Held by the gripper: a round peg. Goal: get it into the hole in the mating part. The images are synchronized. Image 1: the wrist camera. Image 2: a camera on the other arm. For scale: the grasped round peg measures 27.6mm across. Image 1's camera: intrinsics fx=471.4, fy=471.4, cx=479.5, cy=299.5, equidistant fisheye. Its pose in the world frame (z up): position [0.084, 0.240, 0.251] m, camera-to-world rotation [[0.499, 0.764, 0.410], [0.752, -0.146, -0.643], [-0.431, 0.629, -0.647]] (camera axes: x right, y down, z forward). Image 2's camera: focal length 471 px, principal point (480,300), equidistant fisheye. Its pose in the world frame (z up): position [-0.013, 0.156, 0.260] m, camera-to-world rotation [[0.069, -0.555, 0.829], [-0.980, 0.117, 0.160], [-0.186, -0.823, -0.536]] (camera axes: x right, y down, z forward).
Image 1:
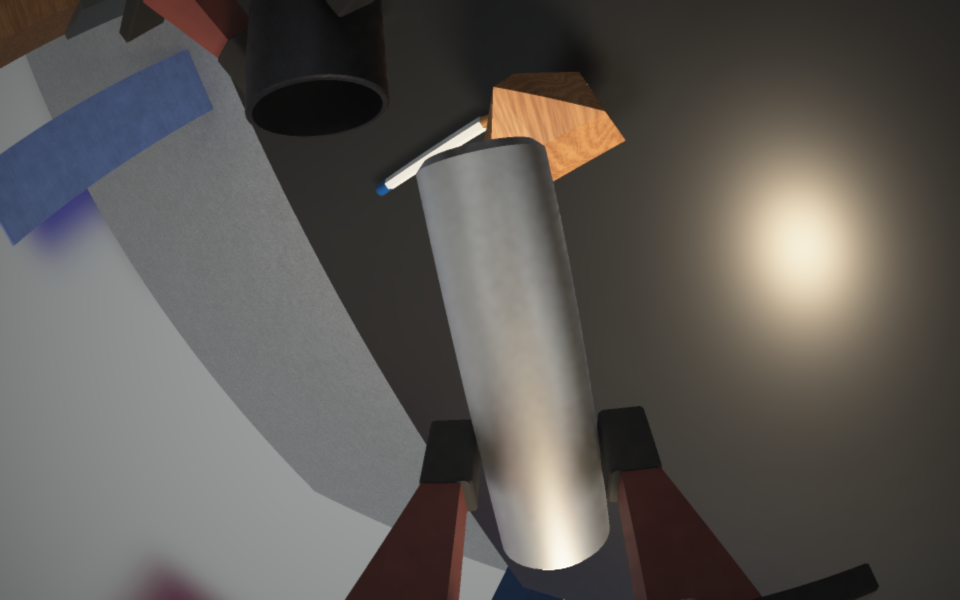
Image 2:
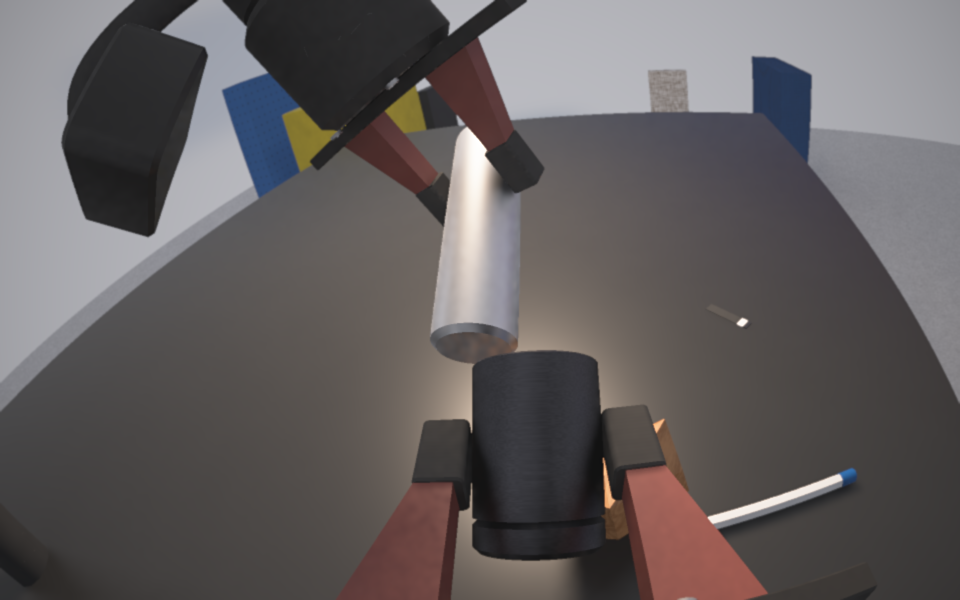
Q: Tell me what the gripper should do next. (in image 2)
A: Tilt the round peg's rear end 3 deg left and 9 deg closer to the camera, pivoting on its tip. Shift the round peg 1.7 cm right and 2.8 cm closer to the camera. Then push it straight in.
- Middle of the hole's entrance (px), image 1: (317,111)
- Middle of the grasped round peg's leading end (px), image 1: (478,151)
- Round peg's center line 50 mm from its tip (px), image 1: (526,379)
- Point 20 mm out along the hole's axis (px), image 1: (323,202)
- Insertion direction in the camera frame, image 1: [-0.13, -0.99, 0.00]
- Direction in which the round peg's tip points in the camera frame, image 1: [-0.21, -0.97, -0.15]
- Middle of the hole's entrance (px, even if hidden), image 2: (534,366)
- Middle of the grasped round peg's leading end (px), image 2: (473,349)
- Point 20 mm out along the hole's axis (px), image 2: (531,291)
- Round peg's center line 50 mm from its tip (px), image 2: (482,224)
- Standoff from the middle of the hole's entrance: 1.3 cm
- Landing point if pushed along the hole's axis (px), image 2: (473,389)
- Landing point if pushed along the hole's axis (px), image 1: (470,97)
